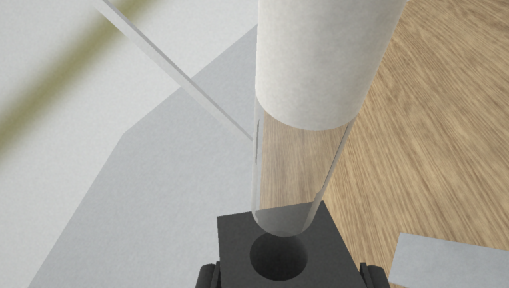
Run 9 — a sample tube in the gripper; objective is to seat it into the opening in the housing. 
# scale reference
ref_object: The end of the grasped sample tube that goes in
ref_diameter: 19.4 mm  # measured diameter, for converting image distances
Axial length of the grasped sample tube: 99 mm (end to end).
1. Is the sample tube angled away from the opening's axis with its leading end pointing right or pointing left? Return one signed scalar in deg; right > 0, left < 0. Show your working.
Leading end at (282, 206)
50 mm back along its center line: (309, 83)
If it were straight, that would be at (280, 41)
The difference has a component of 24.7 px right
At about 5.02 px/mm, that's 24.7 / 5.02 = 4.9 mm
Its tail end leans asin(4.9 / 50) = 6° that way, so its leading end points left
So: -6

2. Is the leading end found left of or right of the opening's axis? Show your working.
Leading end at (282, 206), opening at (278, 253)
Gap along the axis ≈ 23.6 mm
Pushed straight in, it lands at (283, 256)
Its miss has a component of 4.5 px right
Scale that way ≈ 2.92 px/mm
Offset = 4.5 / 2.92 = 1.5 mm
So: right

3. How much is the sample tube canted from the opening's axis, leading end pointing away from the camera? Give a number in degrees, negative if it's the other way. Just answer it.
20

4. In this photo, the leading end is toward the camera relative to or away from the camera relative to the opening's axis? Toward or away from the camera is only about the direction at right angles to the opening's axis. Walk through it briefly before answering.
Leading end at (282, 206), opening at (278, 253)
Gap along the axis ≈ 23.6 mm
Pushed straight in, it lands at (283, 256)
Its miss has a component of 2.8 px toward the camera
Scale that way ≈ 2.51 px/mm
Offset = 2.8 / 2.51 = 1.1 mm
So: toward
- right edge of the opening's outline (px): (307, 254)
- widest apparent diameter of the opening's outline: 58 px
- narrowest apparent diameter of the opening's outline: 50 px
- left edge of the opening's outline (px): (249, 253)
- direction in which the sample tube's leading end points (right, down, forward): [-0.02, 0.63, 0.77]
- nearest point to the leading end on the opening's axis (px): (277, 203)
